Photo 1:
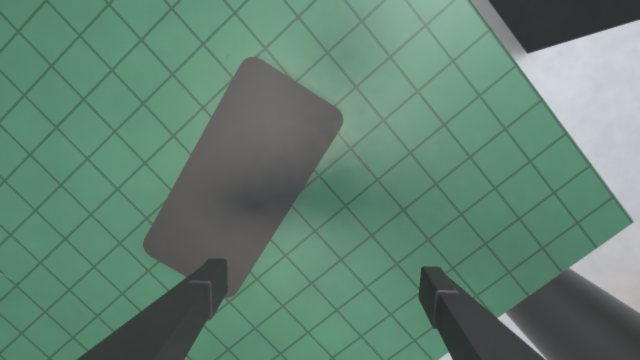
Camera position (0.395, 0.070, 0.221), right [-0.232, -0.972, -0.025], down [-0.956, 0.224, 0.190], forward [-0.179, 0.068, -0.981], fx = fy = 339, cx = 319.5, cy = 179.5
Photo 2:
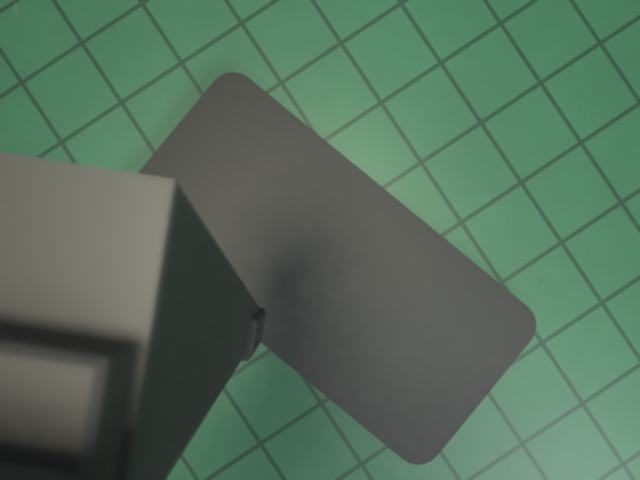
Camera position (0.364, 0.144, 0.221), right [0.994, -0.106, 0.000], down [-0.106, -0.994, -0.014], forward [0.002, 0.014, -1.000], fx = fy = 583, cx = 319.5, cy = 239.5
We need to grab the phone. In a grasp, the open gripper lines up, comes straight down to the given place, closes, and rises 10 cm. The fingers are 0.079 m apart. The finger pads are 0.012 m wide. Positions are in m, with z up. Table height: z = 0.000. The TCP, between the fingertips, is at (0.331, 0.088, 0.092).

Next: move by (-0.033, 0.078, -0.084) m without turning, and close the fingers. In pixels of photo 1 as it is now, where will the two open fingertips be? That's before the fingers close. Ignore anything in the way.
(168, 284) and (282, 289)

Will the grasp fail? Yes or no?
Yes

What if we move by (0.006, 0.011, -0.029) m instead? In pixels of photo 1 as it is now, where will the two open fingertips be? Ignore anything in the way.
(220, 242) and (379, 247)

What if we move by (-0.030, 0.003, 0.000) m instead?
(241, 340) and (426, 347)
